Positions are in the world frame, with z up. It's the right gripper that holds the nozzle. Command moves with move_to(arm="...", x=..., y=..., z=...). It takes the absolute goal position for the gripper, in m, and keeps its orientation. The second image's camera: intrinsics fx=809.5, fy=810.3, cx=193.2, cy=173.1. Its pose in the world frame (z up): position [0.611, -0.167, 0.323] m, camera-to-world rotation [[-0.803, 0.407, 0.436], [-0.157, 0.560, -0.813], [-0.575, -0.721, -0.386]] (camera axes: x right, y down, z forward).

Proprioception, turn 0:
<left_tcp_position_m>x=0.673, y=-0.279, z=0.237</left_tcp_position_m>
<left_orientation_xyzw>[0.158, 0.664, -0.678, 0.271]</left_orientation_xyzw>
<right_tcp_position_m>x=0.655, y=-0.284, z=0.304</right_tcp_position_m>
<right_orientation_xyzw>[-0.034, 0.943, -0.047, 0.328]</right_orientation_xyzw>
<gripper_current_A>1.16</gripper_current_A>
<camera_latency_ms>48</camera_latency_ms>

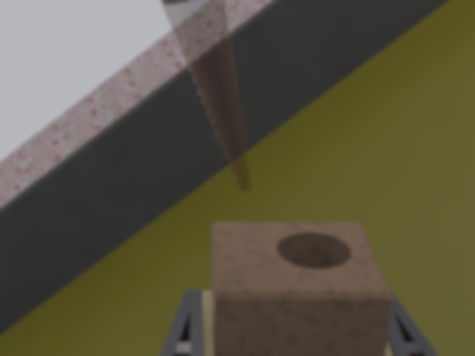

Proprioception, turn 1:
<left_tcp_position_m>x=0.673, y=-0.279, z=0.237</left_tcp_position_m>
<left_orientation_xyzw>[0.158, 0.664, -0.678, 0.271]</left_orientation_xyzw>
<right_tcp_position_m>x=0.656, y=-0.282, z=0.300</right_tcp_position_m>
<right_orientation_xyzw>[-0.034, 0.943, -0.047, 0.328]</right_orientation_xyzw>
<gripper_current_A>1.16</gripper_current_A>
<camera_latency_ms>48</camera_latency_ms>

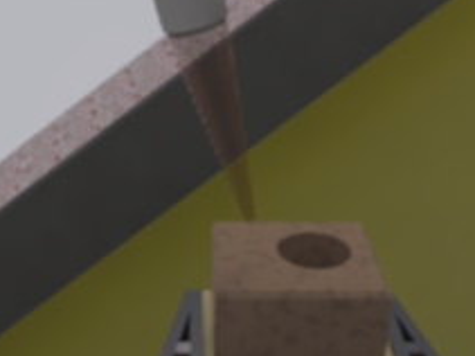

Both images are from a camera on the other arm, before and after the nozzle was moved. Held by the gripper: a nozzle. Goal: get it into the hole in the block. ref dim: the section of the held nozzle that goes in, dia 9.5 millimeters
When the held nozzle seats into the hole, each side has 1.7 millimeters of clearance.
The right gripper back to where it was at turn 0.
move_to(arm="right", x=0.655, y=-0.284, z=0.304)
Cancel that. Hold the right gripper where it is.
move_to(arm="right", x=0.656, y=-0.282, z=0.300)
